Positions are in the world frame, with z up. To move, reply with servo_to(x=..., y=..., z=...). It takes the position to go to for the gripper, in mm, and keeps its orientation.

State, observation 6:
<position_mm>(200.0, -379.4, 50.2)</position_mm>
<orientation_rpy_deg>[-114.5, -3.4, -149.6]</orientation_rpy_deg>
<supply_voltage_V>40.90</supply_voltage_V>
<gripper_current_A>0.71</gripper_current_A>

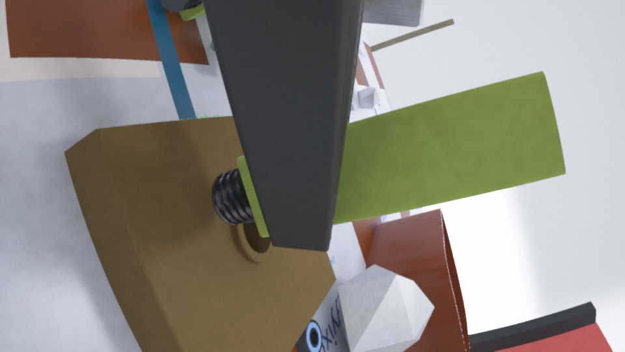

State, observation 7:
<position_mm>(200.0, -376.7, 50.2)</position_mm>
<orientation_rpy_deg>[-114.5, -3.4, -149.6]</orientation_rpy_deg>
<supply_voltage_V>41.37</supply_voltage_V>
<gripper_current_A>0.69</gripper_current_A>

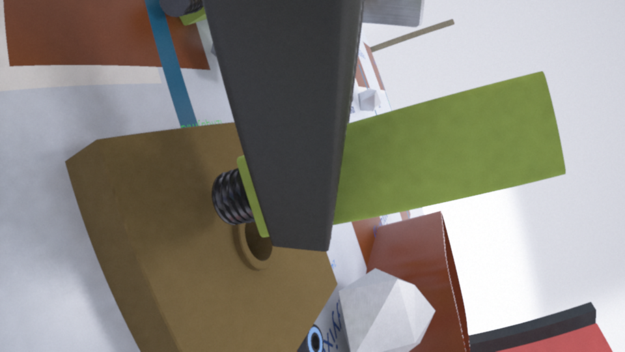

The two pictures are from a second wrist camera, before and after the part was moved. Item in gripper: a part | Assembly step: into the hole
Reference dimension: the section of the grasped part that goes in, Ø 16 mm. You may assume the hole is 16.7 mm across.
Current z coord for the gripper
50.2 mm

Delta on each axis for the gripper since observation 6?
(0.0, 2.7, 0.0)
